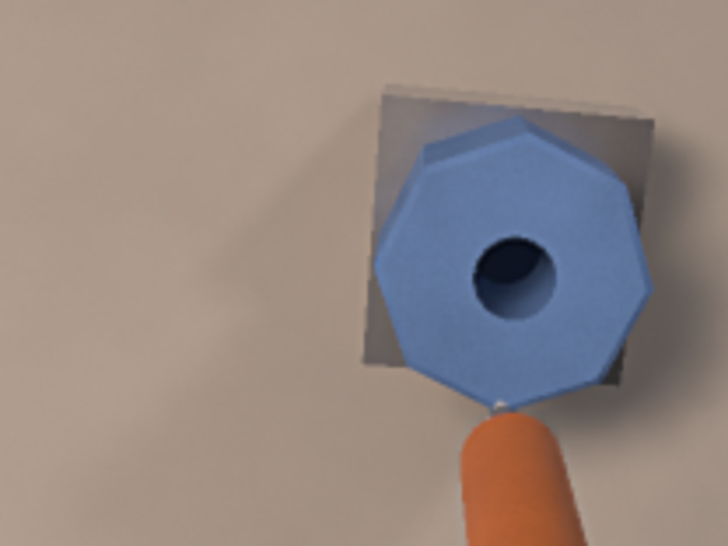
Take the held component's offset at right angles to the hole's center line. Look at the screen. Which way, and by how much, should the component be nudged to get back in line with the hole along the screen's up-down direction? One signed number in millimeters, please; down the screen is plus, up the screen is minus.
-7 mm
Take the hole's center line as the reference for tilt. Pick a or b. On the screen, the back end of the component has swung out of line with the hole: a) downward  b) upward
a
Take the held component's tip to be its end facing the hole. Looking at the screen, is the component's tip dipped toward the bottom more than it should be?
No
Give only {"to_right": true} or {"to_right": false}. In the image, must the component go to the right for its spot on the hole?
{"to_right": true}
